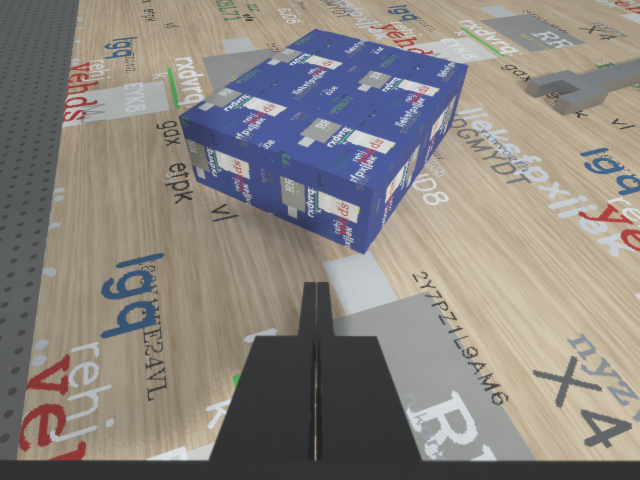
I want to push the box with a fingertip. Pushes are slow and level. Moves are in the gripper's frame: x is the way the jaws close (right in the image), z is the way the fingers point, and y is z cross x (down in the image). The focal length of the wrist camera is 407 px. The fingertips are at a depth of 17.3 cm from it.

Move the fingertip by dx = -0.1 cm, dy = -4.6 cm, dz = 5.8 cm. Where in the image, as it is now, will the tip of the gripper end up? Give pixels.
(315, 188)

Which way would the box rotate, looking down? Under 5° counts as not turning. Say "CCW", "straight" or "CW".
straight
